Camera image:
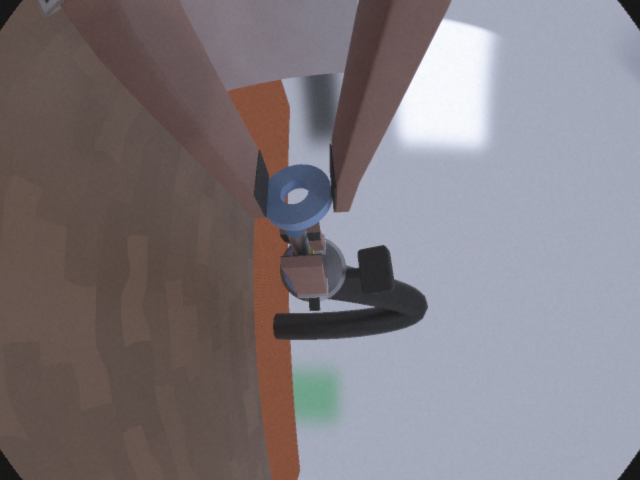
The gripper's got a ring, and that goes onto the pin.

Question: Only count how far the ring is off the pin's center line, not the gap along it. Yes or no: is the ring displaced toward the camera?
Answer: No
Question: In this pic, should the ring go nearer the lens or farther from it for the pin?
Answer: Nearer
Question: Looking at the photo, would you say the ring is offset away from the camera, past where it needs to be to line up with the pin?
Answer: Yes
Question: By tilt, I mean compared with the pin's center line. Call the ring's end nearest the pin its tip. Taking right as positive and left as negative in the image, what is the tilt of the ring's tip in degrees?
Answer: 8°
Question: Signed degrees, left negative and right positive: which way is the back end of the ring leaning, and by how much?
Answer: -8°
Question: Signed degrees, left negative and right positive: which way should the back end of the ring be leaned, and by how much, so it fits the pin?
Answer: +8°
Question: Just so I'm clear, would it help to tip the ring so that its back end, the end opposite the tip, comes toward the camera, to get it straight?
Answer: Yes
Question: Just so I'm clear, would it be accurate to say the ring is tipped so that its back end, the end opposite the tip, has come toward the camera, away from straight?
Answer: No
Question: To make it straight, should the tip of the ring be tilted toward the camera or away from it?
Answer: The tip should be tilted 5° away from the camera.
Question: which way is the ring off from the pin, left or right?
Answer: right
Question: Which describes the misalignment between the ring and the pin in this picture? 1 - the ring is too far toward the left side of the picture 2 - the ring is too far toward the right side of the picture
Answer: 2
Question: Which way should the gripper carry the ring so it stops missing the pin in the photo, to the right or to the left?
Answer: It should carry it to the left.
